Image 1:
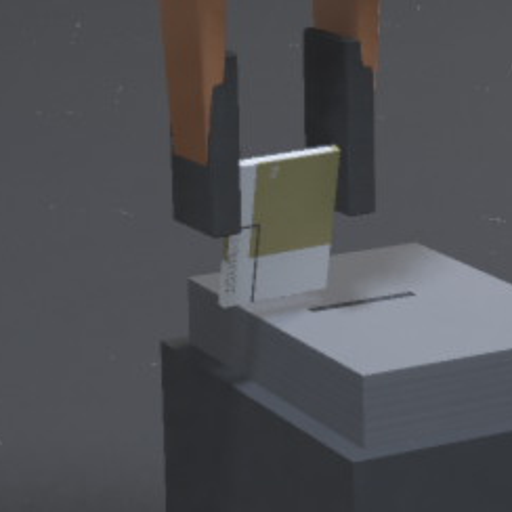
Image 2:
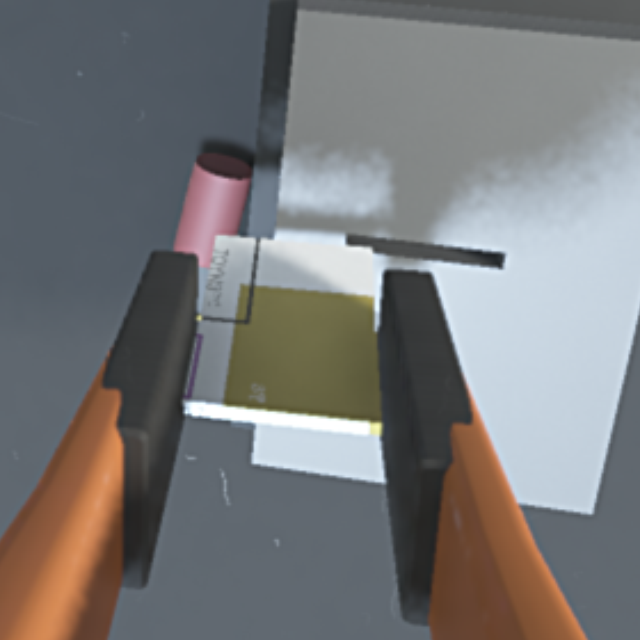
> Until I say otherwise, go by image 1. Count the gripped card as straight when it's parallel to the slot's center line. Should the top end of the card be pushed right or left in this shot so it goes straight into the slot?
Left.
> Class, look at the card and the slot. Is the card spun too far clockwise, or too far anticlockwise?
anticlockwise
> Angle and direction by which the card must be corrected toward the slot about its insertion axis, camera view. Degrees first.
3° clockwise
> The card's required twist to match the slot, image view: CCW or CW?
CW
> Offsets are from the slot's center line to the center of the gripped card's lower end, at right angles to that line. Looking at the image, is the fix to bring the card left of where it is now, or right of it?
The fix is to bring it right.
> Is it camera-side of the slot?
Yes.
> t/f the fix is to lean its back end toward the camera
false
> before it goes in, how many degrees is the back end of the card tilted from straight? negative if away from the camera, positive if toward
+13°
